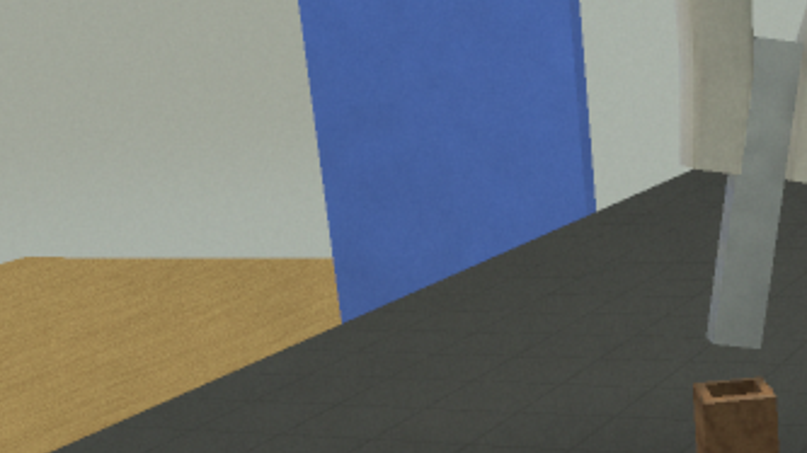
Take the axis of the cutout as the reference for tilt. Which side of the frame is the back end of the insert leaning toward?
Right
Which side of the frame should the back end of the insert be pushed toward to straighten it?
Left
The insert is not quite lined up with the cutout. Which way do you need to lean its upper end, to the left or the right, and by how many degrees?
To the left, 11°
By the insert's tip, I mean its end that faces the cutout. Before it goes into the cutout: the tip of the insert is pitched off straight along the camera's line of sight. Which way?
Toward the lens
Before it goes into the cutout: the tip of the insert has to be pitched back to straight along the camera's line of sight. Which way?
Away from the lens
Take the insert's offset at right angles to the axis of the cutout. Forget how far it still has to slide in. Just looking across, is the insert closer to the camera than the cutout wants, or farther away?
farther away
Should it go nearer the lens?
Yes
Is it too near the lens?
No
